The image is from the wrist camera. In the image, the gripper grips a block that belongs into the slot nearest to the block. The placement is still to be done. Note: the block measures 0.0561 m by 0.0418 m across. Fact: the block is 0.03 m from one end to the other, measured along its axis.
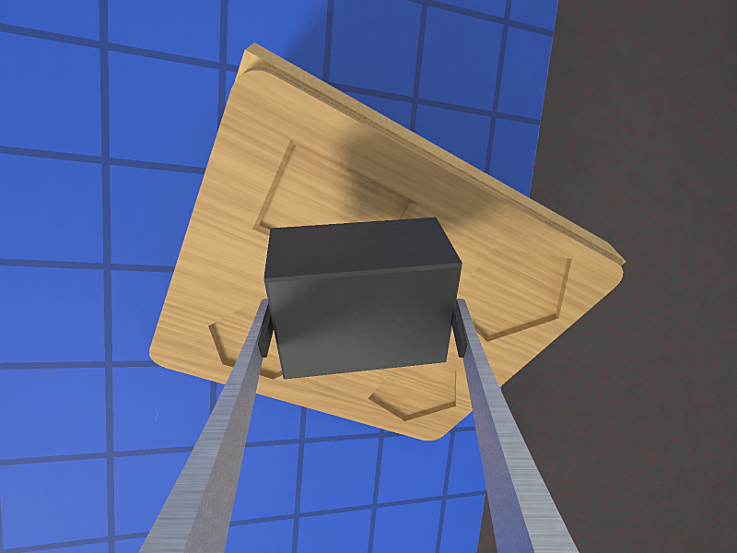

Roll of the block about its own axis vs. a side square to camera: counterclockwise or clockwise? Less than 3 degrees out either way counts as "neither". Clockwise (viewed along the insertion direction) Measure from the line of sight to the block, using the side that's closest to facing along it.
Clockwise

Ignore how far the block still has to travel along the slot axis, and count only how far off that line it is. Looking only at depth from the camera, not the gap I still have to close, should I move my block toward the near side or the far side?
Toward the far side.

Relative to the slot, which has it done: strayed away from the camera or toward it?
toward

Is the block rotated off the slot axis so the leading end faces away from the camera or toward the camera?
Away

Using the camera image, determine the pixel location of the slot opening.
(334,216)

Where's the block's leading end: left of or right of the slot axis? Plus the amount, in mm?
Right, 9.7 mm

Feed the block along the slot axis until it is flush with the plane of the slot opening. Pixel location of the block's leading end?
(355,213)

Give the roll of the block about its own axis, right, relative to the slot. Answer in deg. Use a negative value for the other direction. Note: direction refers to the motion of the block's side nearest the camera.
-29

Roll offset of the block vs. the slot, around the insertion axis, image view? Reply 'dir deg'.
ccw 29

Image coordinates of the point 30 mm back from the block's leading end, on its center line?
(366,327)

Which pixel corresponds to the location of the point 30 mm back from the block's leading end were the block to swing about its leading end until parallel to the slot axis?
(356,329)

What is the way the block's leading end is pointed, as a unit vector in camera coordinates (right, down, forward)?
[-0.13, -0.58, 0.80]

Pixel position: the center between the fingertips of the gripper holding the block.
(363,304)

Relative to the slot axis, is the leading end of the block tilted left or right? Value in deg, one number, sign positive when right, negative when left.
-6

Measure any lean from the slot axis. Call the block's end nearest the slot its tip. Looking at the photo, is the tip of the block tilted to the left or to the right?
To the left.

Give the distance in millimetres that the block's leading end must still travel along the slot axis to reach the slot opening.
44.5 mm

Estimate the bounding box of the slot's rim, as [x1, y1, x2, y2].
[258, 145, 412, 272]

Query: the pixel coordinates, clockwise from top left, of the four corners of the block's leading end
(273,228), (432,218), (423,306), (288,318)
